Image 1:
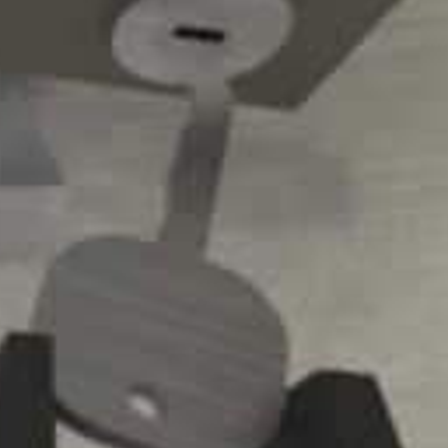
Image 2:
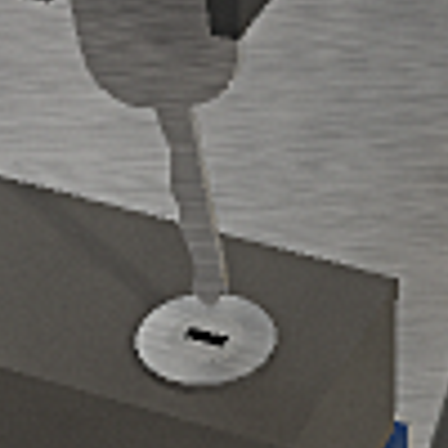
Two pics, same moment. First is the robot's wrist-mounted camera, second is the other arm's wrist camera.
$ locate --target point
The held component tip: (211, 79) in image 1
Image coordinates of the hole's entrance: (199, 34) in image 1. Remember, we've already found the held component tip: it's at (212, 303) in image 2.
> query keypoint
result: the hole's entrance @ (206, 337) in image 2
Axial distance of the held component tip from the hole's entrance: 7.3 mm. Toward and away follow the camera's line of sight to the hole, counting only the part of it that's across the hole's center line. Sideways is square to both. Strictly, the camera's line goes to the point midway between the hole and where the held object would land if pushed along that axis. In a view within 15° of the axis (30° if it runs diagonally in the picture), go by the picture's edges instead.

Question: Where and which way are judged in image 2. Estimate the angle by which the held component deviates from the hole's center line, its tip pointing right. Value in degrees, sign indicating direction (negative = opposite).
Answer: +7.2

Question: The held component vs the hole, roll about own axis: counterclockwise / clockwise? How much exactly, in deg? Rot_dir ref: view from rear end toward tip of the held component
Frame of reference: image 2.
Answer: Hard to tell from this view: somewhere between 23.0° clockwise and 6.0° counterclockwise. A closer look or another angle would help.

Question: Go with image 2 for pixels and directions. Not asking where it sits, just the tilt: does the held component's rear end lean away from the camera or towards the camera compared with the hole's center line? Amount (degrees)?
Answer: Away, 18.8°

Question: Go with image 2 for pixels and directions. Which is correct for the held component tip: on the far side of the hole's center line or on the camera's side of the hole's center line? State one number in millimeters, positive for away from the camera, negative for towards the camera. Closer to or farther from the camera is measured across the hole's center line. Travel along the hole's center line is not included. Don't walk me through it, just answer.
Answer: 0

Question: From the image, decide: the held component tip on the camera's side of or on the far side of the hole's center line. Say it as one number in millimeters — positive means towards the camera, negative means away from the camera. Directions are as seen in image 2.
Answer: 0
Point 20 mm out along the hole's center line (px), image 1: (203, 163)
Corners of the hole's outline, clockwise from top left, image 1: (178, 24), (229, 31), (220, 43), (169, 36)
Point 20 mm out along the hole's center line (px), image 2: (200, 238)
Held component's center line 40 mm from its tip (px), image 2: (164, 59)
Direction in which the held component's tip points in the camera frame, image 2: [0.13, 0.93, 0.34]
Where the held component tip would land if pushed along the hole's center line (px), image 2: (214, 338)
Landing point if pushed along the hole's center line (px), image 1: (210, 33)
